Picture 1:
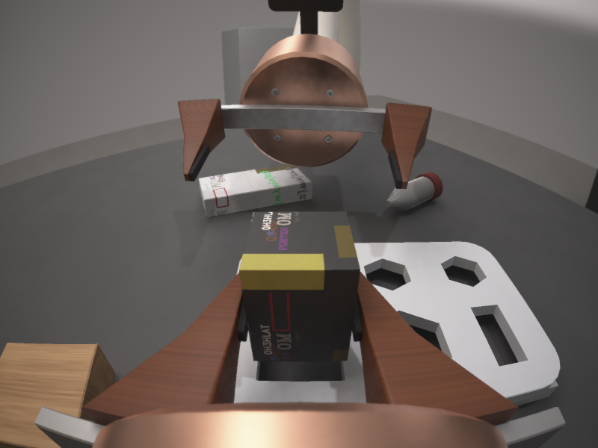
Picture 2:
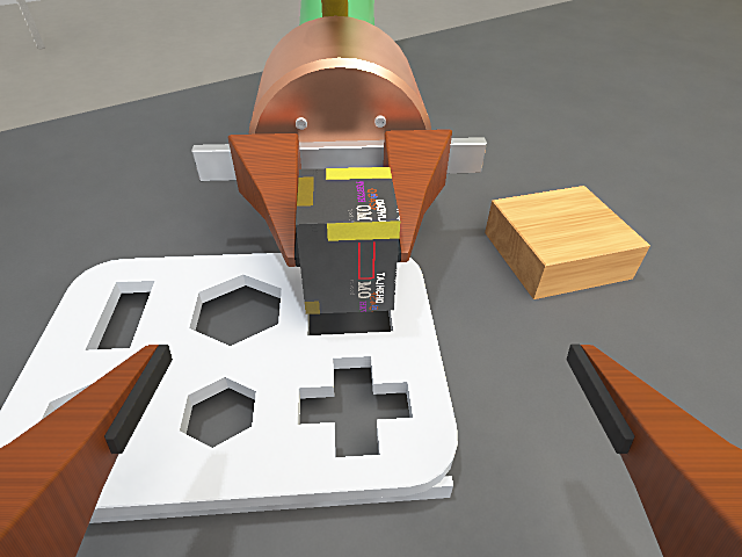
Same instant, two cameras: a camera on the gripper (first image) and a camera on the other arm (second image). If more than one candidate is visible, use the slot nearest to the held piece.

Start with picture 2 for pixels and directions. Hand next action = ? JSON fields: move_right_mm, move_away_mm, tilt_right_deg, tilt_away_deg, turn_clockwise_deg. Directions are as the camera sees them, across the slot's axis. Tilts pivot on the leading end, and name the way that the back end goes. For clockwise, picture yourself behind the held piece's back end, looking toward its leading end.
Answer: {"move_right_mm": 0.0, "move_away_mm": 0.2, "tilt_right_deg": 0, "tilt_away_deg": 0, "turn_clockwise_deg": 0}
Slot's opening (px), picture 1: x=300, y=347
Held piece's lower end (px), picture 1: x=300, y=327
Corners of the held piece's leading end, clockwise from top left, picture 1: x=261, y=298, x=339, y=298, x=347, y=360, x=253, y=361
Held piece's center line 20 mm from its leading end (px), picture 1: x=300, y=287
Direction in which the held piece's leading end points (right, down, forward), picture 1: [0.01, 0.86, 0.50]
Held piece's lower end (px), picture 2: x=348, y=281
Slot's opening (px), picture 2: x=348, y=302
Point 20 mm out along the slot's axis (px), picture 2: x=347, y=265
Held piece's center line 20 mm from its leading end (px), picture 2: x=347, y=241
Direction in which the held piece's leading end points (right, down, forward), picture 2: [-0.01, 0.73, 0.68]
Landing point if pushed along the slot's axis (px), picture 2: x=348, y=302
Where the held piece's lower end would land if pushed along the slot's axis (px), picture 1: x=300, y=346

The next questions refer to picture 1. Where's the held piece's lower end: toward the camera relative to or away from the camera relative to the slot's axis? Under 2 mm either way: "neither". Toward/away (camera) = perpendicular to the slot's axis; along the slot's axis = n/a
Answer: neither
